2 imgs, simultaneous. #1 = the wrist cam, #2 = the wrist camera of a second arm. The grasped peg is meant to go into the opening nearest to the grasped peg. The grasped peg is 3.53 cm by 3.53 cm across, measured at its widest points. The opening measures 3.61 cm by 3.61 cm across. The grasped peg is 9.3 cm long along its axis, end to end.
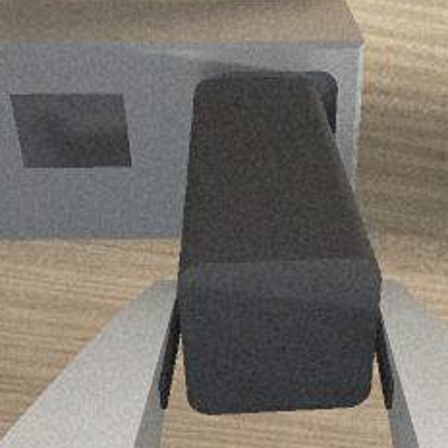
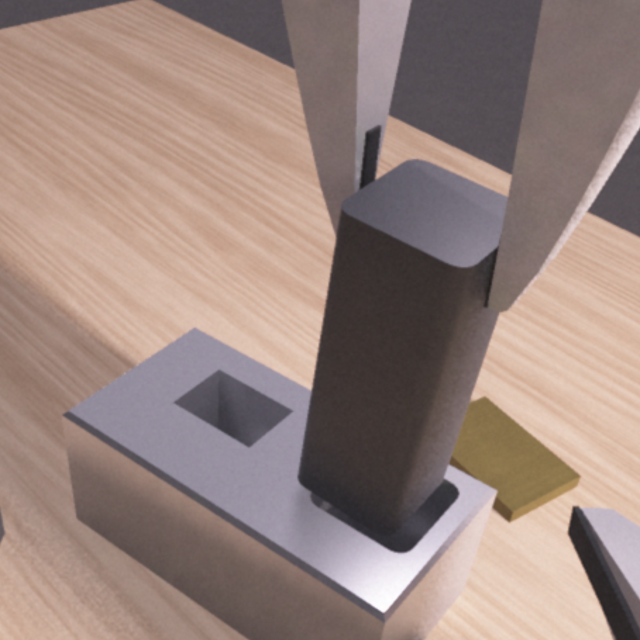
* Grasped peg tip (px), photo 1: (256, 135)
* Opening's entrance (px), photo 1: (275, 130)
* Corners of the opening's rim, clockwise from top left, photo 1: (212, 71), (338, 70), (333, 183), (218, 184)
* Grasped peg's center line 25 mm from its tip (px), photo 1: (260, 173)
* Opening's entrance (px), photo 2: (385, 494)
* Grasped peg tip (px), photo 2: (371, 476)
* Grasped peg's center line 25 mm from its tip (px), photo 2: (385, 418)
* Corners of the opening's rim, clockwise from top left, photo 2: (303, 498), (369, 437), (465, 490), (404, 559)
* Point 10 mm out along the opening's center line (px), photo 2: (390, 471)
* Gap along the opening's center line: 3.9 mm
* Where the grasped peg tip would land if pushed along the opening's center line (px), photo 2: (369, 485)
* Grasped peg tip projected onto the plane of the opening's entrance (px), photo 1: (256, 130)

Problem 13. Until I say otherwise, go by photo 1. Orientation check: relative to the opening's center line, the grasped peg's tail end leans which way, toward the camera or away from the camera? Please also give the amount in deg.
1° away

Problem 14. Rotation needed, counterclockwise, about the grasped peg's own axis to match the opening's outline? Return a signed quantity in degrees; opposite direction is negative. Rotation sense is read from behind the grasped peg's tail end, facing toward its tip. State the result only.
0

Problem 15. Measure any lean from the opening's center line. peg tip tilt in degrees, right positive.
-3

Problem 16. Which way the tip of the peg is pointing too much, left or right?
It points too much to the left.

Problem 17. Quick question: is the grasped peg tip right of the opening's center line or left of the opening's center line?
Left

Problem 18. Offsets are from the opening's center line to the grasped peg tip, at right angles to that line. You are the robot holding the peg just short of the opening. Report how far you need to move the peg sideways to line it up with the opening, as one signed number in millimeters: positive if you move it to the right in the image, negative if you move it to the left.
+5.8 mm

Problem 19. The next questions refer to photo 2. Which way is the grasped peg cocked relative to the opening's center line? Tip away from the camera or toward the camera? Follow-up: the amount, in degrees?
2° away

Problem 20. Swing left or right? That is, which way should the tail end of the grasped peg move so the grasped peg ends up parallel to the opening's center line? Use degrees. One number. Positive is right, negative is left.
-2

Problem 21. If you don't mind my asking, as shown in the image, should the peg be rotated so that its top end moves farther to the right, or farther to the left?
Its top end should move 2° farther to the left.
